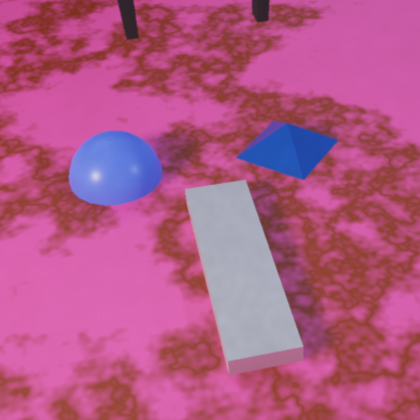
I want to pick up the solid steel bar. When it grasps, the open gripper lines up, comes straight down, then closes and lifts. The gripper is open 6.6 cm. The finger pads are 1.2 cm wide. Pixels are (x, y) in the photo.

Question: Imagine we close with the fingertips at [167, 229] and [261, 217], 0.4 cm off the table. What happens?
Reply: It swings in the fingers, since they grip too far from its center of mass.
